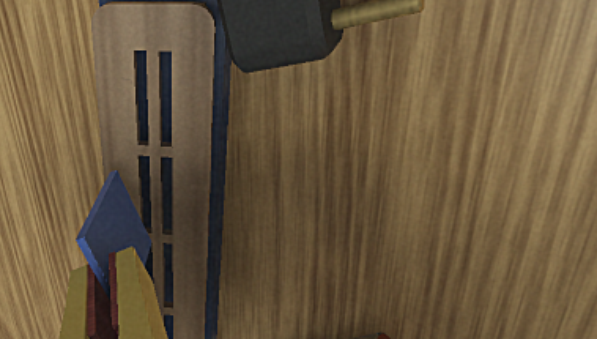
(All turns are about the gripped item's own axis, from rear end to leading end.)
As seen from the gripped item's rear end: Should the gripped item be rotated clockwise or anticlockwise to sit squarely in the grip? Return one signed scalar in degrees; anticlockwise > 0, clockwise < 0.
1
